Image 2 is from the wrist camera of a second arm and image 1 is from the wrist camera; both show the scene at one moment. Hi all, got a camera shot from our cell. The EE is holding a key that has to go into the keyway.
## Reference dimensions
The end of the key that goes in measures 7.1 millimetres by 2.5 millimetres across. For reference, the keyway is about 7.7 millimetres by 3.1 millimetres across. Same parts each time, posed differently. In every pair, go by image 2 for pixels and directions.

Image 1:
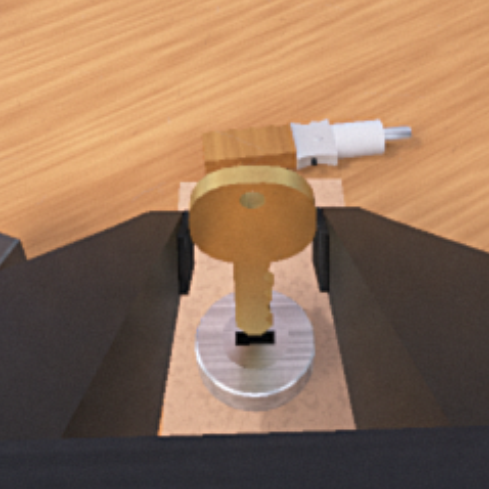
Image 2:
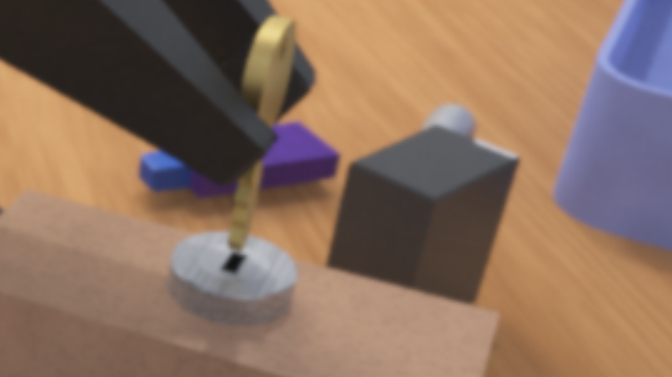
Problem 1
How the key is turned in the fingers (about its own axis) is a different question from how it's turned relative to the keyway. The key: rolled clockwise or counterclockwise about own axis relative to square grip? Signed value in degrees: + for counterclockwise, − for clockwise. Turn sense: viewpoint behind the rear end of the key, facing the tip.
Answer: 0

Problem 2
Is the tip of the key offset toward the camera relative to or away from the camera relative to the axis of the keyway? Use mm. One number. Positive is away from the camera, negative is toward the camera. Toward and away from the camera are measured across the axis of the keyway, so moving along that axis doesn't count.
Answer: 0.0

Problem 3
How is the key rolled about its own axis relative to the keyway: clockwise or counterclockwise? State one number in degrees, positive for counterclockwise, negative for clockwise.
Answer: 0

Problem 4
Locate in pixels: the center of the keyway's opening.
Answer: (233, 262)

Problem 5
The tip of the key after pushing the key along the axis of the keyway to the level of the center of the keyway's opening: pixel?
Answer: (233, 262)

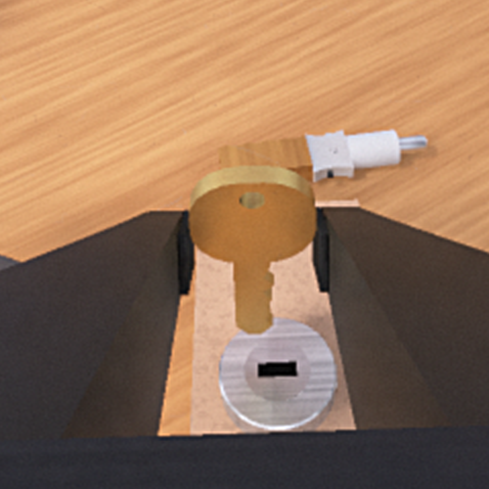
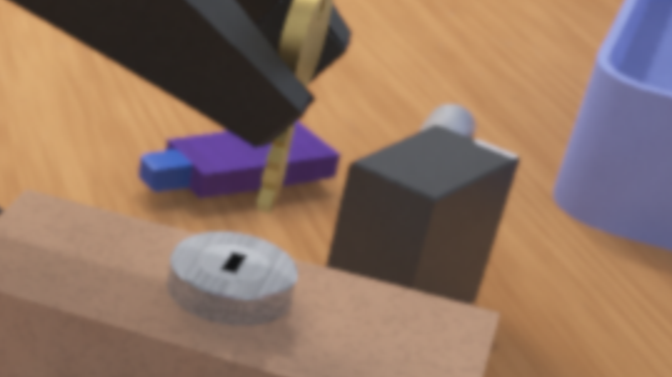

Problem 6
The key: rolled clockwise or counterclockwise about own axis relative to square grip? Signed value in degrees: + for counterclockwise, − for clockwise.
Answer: 0

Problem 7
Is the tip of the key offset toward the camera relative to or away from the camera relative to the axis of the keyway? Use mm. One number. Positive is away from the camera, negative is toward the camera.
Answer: 3.3

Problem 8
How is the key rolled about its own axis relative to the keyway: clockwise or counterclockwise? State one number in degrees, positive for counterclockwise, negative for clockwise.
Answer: 0

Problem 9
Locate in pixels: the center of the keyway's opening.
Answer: (233, 262)

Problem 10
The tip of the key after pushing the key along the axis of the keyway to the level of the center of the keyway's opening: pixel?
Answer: (256, 257)

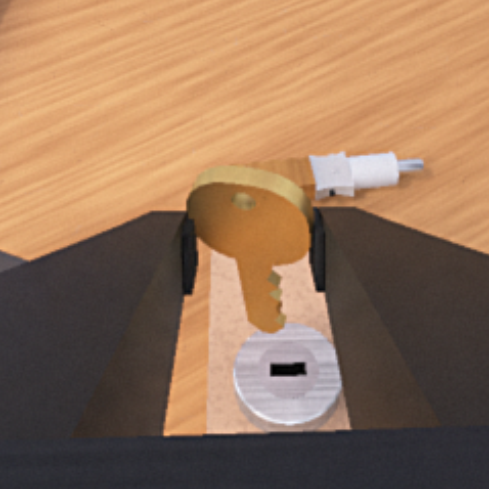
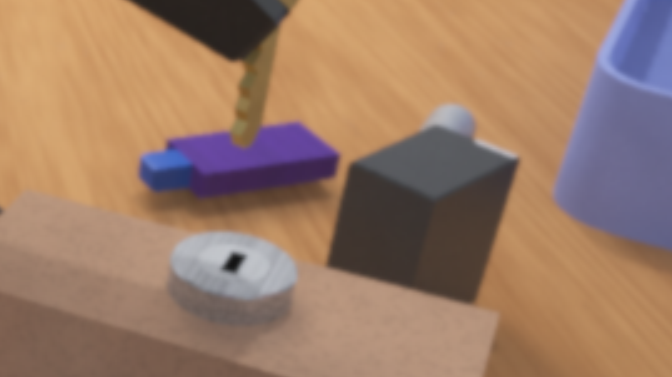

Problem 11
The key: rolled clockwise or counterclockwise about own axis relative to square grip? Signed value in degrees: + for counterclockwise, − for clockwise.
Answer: -16

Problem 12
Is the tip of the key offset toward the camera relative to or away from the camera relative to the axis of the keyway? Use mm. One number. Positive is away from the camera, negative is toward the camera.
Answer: 4.7

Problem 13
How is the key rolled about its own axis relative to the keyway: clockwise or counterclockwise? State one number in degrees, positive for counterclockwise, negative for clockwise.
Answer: -16

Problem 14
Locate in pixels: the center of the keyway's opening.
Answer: (233, 262)

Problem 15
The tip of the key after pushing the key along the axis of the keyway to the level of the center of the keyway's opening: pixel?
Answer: (224, 248)

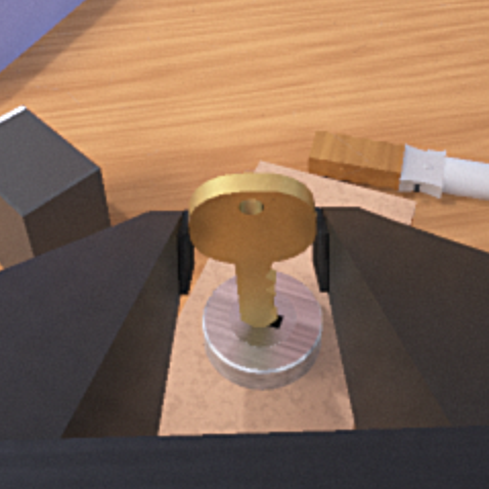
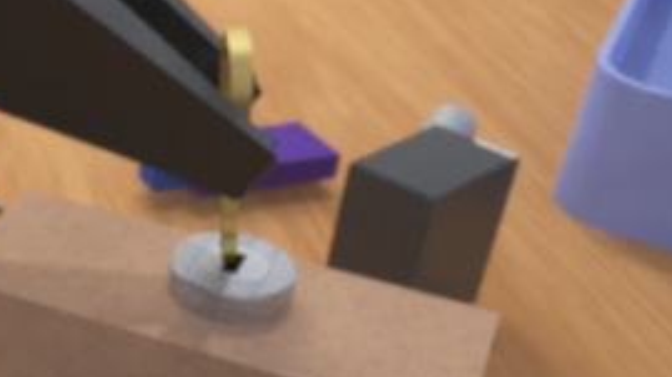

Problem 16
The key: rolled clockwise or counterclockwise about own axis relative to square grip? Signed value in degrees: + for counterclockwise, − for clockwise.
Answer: 0

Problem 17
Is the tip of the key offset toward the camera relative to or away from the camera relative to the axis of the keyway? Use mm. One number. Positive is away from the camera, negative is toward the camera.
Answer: 0.4

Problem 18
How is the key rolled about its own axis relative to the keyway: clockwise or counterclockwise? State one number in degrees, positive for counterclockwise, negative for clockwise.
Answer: 22

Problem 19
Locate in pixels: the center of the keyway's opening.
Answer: (233, 262)

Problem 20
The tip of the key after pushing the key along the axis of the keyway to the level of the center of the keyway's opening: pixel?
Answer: (227, 260)
